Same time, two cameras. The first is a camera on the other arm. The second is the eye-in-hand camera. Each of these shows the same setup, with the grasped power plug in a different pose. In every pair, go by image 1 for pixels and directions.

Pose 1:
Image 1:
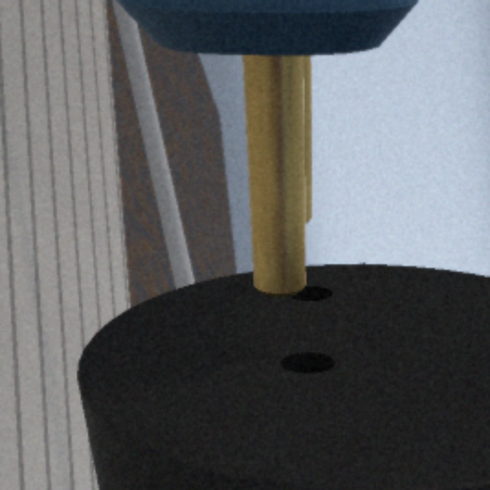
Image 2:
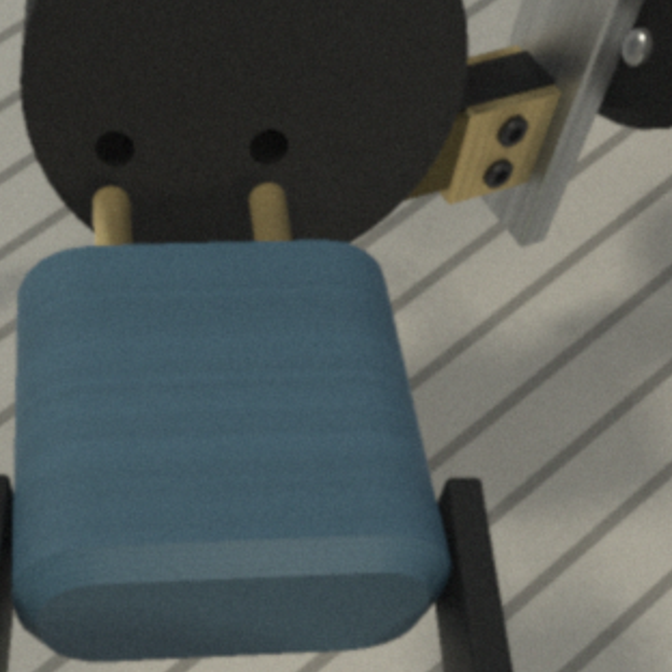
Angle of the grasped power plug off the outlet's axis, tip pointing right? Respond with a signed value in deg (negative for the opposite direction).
-0.1
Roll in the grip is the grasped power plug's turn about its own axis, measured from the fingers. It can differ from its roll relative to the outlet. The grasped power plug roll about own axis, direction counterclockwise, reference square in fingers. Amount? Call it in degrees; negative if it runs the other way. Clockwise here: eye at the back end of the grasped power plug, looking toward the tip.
-1.5
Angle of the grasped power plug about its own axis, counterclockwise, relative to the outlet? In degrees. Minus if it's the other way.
-1.1
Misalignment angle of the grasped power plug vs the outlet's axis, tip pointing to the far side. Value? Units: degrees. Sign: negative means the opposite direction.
2.2
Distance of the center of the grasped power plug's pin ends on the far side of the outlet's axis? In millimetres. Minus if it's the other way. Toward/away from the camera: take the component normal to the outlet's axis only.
0.6
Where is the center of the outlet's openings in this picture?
(308, 325)

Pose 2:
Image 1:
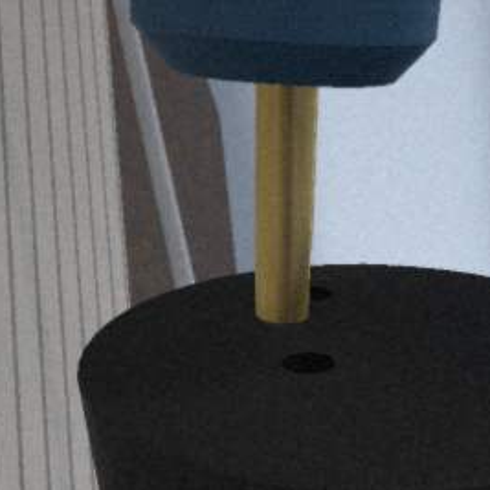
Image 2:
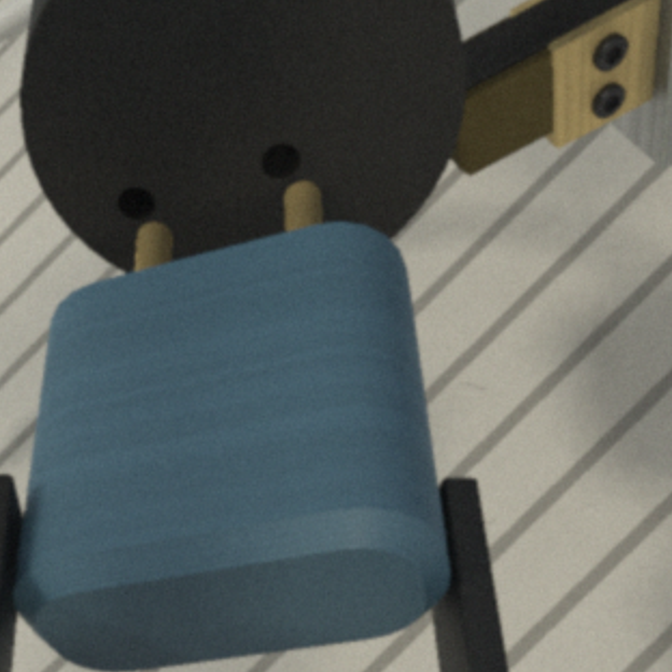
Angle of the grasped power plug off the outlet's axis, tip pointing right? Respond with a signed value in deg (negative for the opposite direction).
-2.8
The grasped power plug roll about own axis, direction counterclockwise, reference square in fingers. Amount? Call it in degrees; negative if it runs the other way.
18.4
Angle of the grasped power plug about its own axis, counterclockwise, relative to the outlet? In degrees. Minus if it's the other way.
-0.7
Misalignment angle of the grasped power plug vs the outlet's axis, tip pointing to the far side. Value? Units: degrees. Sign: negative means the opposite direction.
0.1
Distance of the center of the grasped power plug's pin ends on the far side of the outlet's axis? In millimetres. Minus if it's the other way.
-1.9
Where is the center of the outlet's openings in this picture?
(308, 325)
